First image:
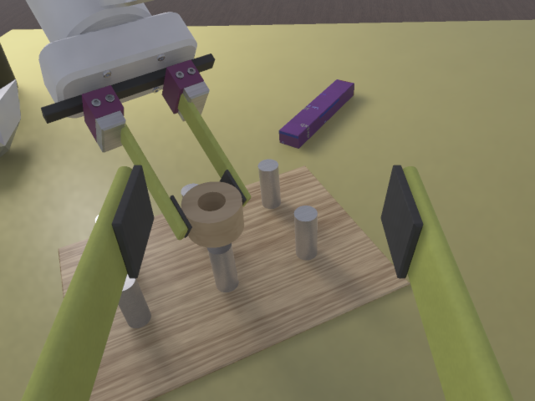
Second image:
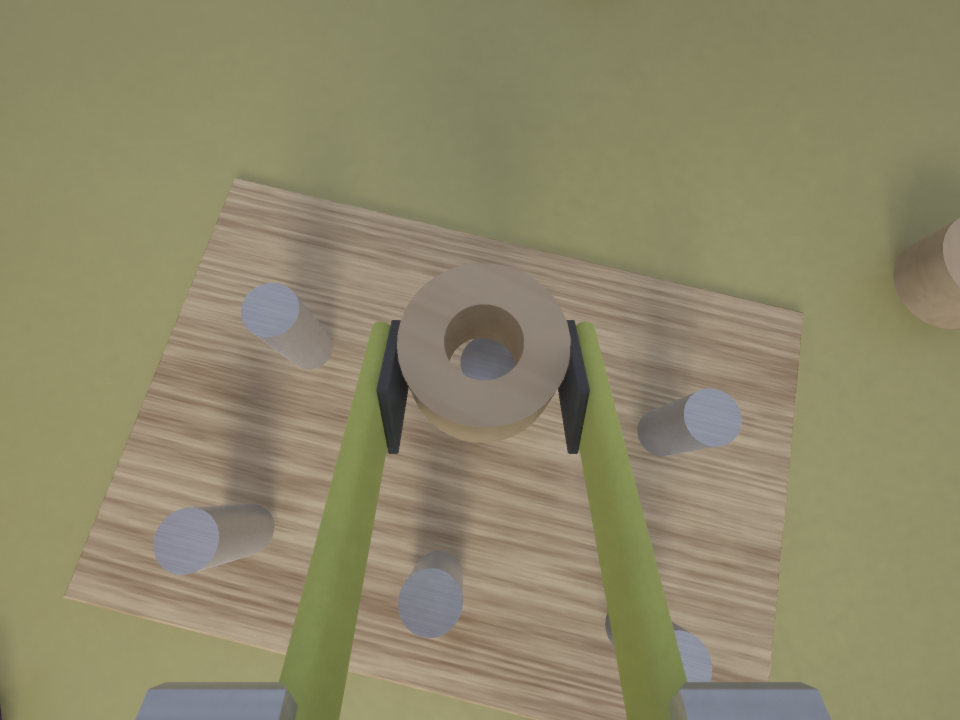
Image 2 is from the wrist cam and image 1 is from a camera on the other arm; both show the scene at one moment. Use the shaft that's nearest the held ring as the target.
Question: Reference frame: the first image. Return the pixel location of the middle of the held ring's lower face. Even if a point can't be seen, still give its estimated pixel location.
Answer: (215, 226)
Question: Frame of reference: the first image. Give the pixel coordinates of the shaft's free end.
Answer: (219, 245)
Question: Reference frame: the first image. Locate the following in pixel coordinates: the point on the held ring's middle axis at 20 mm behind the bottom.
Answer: (211, 202)
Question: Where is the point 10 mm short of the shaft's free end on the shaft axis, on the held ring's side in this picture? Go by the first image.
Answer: (216, 233)
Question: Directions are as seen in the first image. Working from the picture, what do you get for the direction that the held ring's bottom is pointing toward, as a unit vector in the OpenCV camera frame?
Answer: [0.03, 0.73, 0.68]
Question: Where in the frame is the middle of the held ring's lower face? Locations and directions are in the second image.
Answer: (482, 369)
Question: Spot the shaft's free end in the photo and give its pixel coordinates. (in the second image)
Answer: (489, 362)
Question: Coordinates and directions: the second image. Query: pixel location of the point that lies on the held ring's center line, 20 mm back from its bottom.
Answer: (484, 342)
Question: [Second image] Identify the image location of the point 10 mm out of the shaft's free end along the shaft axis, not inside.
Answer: (491, 352)
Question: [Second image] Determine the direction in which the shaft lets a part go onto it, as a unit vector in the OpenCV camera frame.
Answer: [-0.04, 0.24, 0.97]
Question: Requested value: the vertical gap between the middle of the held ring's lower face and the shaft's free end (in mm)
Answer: 11.4 mm
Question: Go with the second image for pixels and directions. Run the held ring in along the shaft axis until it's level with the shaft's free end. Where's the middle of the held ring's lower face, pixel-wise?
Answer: (480, 379)
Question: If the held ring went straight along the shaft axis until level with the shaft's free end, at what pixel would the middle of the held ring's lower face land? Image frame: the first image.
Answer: (218, 239)
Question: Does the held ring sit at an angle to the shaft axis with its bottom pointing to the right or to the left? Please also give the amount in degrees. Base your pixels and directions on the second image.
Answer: right, 1°
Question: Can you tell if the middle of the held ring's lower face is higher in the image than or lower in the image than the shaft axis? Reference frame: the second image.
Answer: lower
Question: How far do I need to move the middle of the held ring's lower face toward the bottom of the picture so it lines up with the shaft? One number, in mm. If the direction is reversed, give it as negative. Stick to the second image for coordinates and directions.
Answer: -4.6
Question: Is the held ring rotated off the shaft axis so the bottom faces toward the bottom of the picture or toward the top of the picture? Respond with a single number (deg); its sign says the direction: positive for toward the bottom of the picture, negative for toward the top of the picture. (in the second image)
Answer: +3
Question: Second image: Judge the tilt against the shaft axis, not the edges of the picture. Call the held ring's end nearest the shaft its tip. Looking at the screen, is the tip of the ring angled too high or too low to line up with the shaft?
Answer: Too low
